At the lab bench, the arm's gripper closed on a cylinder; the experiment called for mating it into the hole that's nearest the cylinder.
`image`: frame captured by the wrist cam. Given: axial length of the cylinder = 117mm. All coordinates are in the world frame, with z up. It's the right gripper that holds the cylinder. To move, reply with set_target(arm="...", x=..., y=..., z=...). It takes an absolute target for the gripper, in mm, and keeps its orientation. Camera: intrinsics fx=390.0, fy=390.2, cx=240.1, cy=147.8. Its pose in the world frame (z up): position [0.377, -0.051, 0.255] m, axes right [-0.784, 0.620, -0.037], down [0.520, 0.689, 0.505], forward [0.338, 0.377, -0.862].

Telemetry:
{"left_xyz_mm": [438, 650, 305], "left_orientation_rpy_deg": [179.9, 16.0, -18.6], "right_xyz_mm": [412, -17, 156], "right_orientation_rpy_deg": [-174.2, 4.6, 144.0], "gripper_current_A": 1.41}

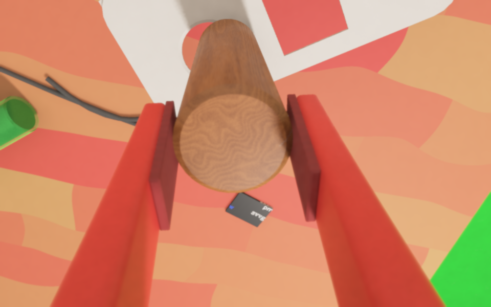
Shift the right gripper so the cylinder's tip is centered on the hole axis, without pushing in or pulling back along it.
set_target(arm="right", x=421, y=-21, z=156)
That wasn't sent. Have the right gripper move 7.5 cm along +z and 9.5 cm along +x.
set_target(arm="right", x=507, y=-17, z=231)
